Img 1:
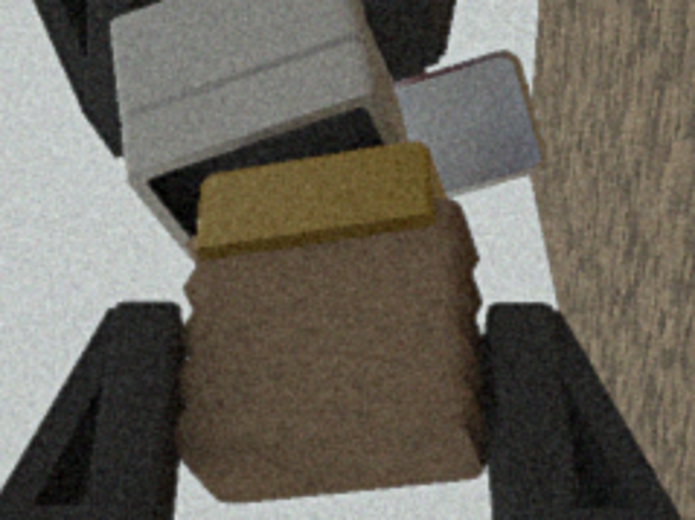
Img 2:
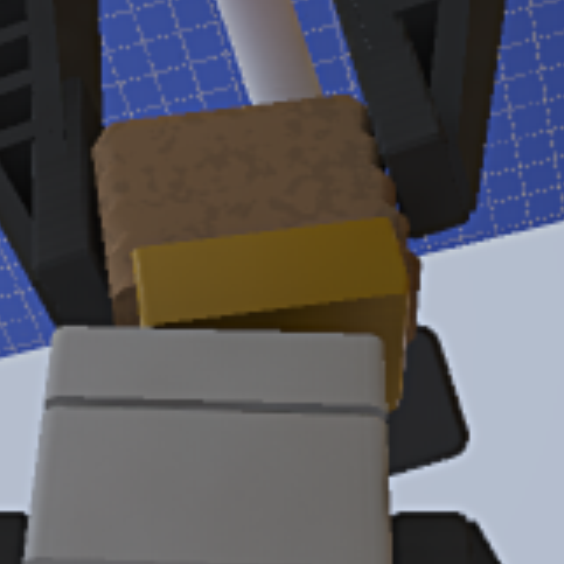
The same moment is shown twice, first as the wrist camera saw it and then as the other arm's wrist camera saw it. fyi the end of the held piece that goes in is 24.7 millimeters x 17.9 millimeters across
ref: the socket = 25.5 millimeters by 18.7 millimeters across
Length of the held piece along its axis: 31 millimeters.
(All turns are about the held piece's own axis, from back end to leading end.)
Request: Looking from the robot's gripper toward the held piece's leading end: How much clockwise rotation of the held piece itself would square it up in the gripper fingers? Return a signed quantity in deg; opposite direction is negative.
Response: 16
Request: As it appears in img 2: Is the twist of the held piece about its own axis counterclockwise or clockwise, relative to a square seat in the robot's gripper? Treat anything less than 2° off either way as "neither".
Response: Clockwise
